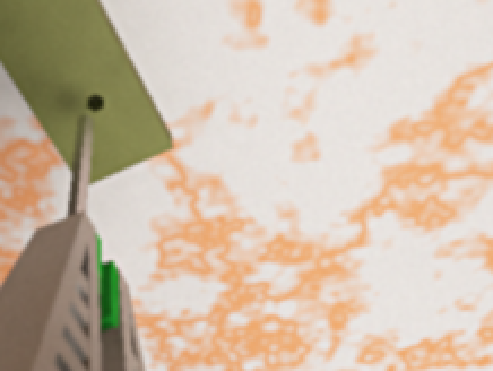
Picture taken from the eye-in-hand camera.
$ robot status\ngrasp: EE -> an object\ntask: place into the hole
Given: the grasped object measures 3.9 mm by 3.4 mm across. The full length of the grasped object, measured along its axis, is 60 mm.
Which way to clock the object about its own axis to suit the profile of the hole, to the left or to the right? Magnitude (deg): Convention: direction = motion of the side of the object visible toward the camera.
Can't tell exactly from this view: probably between 29° left and 3° right. I'd look again from closer, or from another side.
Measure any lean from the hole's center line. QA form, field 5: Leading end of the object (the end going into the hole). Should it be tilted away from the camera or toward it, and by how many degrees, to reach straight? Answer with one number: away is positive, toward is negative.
3°
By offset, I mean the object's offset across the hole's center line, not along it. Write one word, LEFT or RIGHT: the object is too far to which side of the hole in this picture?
LEFT
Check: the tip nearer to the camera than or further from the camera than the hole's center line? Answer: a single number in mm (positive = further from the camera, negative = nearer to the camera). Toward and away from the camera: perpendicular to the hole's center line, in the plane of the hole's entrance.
1.3
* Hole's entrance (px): [94, 103]
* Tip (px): [85, 121]
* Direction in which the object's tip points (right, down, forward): [0.04, -0.65, 0.76]
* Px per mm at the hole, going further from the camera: 4.2
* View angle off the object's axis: 31°
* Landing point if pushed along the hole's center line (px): [86, 107]
